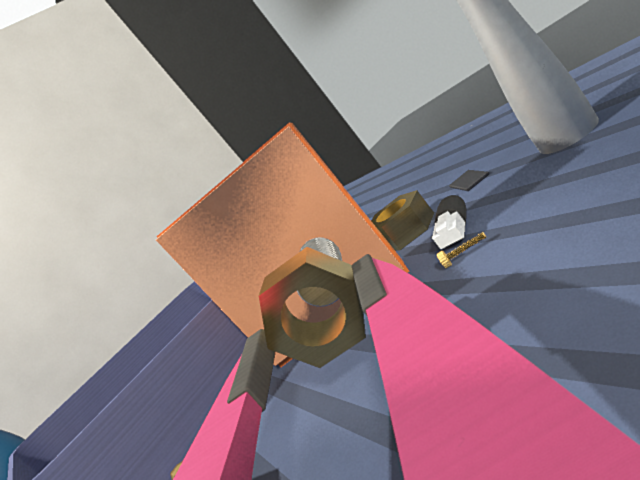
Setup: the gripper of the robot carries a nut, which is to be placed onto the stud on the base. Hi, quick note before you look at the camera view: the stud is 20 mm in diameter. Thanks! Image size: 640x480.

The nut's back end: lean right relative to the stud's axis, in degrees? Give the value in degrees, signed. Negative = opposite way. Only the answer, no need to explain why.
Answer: 0
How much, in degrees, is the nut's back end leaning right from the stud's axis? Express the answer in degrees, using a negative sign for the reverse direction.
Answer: 0
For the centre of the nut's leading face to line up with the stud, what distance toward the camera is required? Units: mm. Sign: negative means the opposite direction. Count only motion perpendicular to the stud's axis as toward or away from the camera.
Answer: 0.4
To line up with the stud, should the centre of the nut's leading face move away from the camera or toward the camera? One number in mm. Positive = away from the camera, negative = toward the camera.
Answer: -0.4
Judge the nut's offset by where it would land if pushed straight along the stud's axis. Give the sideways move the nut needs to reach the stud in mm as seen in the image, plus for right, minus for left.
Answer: +2.6 mm
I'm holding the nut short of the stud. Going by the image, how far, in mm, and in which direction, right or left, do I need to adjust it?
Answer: 2.6 mm, right
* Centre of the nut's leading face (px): [313, 296]
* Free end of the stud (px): [320, 283]
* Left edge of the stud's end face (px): [296, 283]
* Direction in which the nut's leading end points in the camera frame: [-0.02, -0.26, 0.96]
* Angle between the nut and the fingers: 1°
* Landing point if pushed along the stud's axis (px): [313, 284]
